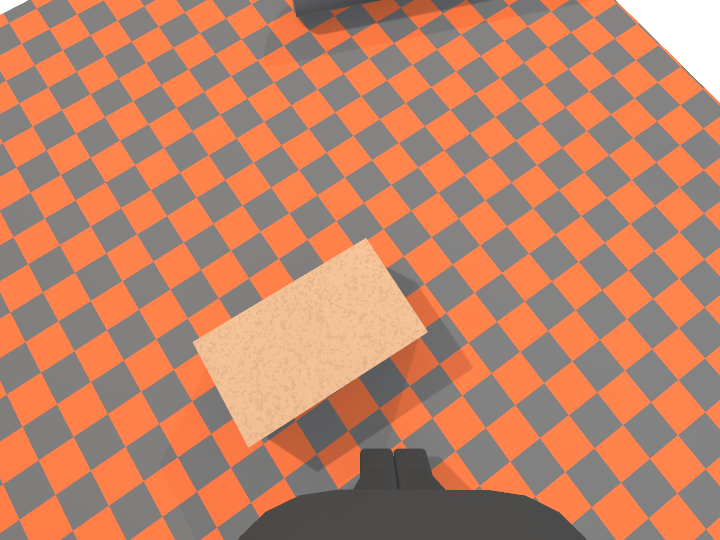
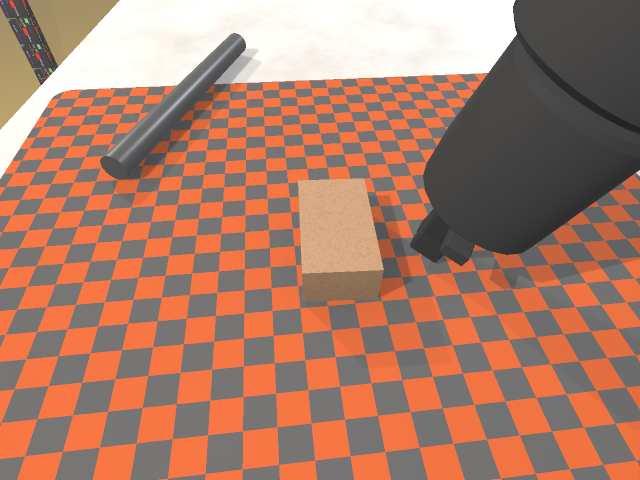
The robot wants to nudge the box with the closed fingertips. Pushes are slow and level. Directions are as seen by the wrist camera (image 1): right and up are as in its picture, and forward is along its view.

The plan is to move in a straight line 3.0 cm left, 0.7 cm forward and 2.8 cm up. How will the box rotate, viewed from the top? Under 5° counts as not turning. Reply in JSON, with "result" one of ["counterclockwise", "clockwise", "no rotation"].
{"result": "clockwise"}

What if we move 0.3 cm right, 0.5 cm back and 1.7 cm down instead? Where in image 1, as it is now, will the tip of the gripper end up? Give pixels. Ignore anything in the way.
(402, 532)
